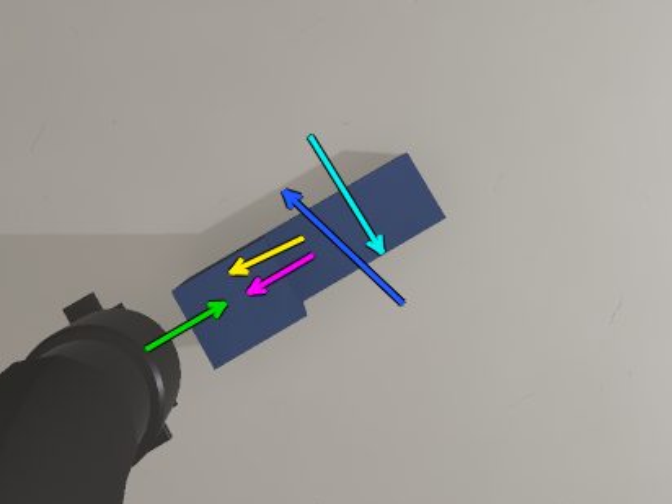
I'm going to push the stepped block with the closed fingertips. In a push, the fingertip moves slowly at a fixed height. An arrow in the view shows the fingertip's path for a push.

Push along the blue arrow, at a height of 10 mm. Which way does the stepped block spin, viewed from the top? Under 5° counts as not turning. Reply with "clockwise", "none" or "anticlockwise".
anticlockwise
